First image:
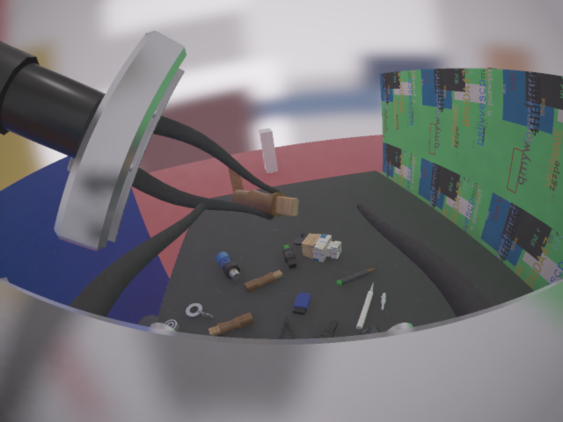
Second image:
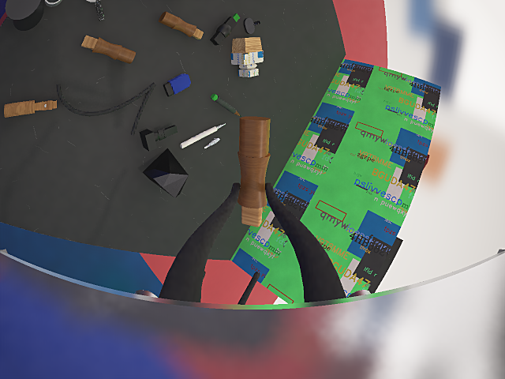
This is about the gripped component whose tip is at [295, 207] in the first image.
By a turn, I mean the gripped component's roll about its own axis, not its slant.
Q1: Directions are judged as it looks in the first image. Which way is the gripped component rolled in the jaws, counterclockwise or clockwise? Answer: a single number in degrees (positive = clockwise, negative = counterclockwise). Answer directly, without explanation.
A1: -20
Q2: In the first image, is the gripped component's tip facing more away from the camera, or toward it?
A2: Toward
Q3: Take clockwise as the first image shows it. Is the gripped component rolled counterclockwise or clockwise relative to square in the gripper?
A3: Counterclockwise
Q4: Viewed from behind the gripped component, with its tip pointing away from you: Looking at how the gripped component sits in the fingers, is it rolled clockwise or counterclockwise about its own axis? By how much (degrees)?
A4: Clockwise, 20 degrees
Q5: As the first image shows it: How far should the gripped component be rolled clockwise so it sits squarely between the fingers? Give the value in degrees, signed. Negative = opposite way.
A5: 20
